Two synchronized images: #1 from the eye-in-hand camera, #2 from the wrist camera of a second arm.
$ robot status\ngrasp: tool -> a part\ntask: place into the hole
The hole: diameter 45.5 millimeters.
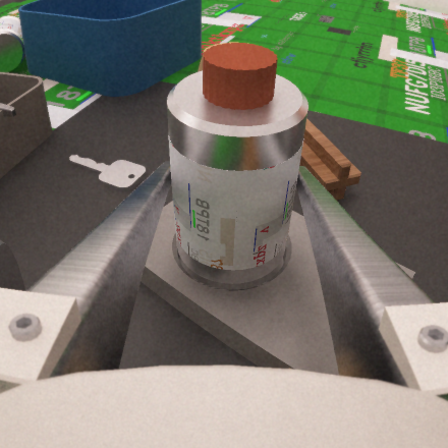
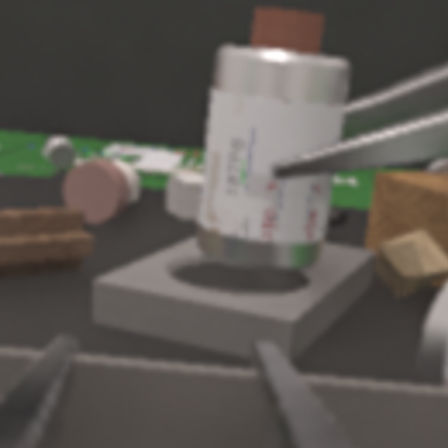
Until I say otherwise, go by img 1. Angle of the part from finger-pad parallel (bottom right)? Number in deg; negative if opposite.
-1

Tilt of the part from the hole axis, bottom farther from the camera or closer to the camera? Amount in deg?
farther, 2 degrees

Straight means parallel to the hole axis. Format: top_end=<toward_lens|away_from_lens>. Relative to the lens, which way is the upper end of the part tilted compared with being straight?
top_end=toward_lens

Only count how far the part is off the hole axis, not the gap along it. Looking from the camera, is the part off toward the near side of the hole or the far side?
Near side

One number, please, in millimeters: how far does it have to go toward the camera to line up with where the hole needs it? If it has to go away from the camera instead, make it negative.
-6 mm
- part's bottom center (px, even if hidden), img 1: (231, 243)
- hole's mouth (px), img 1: (232, 243)
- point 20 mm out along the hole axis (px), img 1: (233, 206)
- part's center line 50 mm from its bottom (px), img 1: (236, 135)
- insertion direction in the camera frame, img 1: [-0.05, 0.81, 0.59]
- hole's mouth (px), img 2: (237, 273)
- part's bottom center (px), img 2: (257, 256)
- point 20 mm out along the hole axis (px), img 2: (243, 215)
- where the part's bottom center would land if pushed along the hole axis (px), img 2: (255, 274)
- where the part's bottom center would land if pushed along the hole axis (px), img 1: (230, 254)

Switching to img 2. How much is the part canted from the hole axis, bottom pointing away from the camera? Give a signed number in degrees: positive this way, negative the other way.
-1

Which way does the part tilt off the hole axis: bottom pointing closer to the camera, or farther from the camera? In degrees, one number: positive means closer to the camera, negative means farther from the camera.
1
